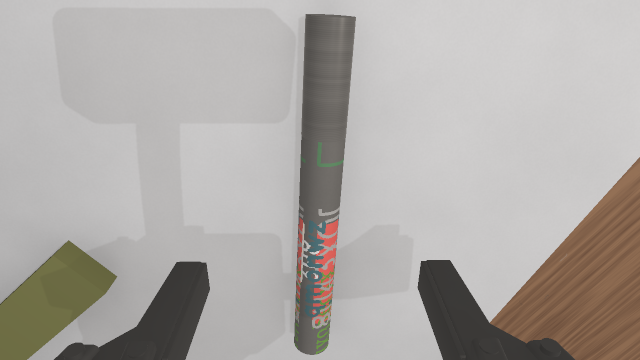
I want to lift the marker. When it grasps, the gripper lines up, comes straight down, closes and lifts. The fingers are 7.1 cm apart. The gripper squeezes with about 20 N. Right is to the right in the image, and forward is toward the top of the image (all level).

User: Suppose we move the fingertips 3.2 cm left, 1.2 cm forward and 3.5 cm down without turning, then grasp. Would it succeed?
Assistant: No.
